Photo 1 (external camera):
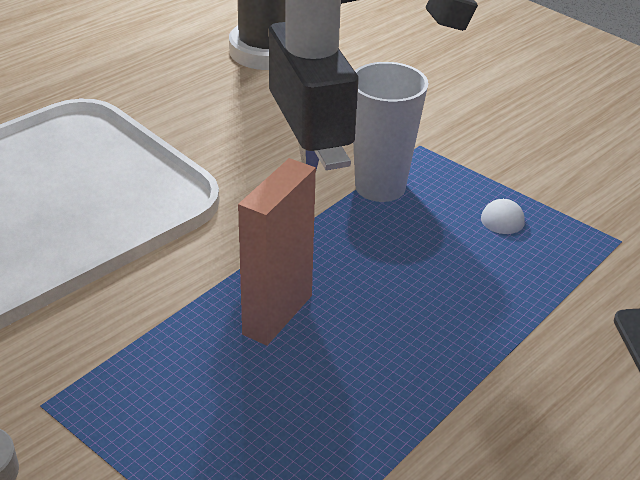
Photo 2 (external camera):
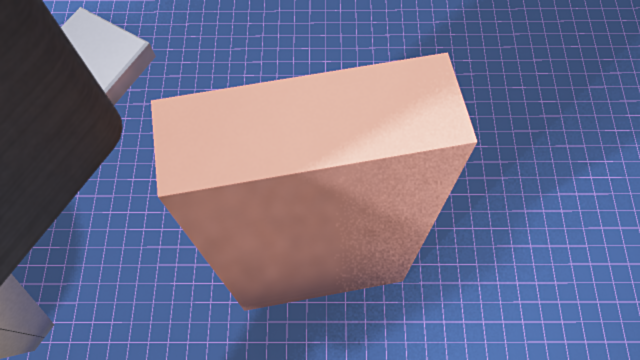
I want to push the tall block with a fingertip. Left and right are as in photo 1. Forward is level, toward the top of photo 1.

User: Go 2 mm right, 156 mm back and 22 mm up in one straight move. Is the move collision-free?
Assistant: No.
